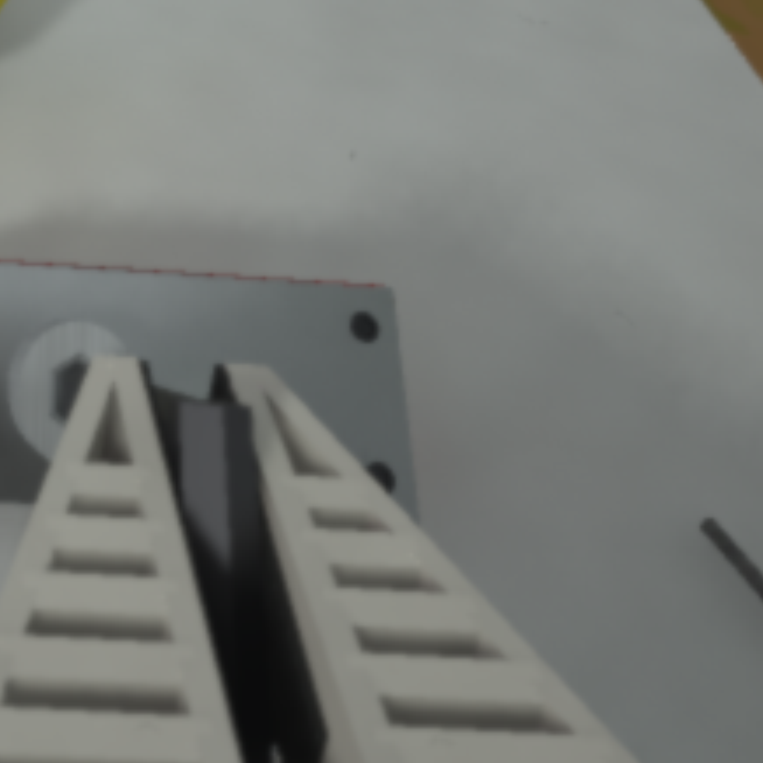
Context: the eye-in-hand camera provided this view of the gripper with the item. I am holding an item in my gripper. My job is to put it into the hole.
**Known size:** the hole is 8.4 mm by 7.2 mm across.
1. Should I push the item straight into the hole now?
Yes. It's lined up and straight, so guide it straight in.
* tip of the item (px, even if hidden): (87, 398)
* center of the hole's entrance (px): (80, 395)
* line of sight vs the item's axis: 11.3°
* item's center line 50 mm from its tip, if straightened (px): (182, 439)
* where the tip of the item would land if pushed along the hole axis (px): (81, 395)
